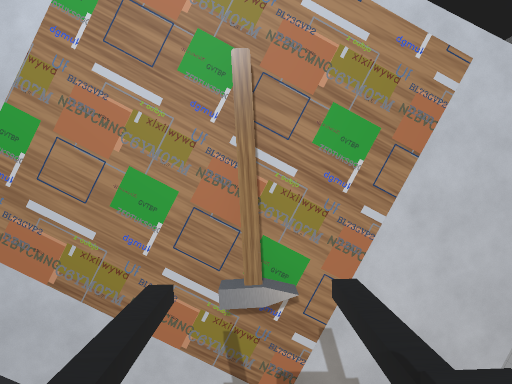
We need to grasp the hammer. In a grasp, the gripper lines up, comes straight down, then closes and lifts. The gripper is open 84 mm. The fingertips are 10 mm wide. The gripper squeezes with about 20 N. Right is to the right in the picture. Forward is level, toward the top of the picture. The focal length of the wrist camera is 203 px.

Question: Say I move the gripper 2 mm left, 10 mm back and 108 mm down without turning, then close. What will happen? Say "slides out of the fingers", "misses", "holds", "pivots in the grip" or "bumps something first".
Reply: holds

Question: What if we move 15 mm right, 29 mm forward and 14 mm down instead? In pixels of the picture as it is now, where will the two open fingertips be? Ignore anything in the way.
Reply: [208, 232] and [347, 228]

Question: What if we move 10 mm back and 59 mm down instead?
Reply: [202, 264] and [303, 261]

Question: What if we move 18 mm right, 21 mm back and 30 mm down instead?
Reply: [218, 297] and [339, 293]

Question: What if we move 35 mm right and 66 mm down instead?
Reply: [245, 250] and [342, 247]

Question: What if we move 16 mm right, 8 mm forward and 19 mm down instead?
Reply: [212, 262] and [344, 258]

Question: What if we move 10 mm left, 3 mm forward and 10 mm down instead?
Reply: [163, 277] and [307, 273]

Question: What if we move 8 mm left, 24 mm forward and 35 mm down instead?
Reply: [181, 231] and [300, 228]
